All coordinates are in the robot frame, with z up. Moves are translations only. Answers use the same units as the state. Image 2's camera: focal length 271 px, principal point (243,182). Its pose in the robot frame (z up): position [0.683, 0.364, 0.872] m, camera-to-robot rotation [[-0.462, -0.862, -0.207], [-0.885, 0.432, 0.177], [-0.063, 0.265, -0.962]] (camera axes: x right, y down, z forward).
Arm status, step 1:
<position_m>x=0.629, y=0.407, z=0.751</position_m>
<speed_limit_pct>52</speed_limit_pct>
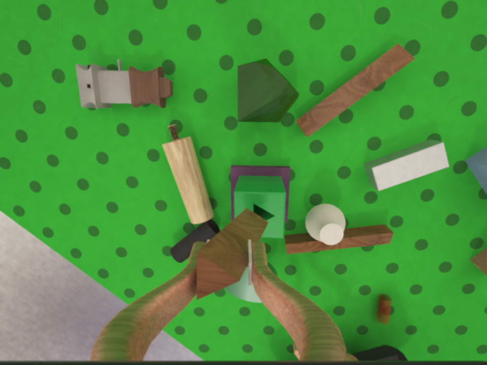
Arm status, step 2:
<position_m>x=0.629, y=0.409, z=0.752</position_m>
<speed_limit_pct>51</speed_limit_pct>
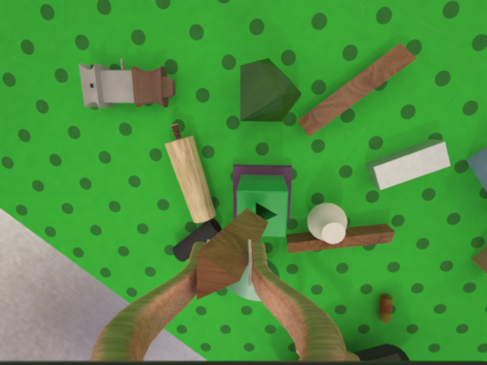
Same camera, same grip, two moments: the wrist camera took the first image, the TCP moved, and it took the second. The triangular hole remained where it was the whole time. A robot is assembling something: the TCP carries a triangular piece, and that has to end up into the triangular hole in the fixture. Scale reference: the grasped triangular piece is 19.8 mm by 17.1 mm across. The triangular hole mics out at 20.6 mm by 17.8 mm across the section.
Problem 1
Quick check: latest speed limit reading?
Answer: 51%
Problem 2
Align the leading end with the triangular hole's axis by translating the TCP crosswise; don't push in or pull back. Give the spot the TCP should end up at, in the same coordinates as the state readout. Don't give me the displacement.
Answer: x=0.626, y=0.403, z=0.752
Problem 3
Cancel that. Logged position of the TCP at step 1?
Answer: x=0.629, y=0.407, z=0.751
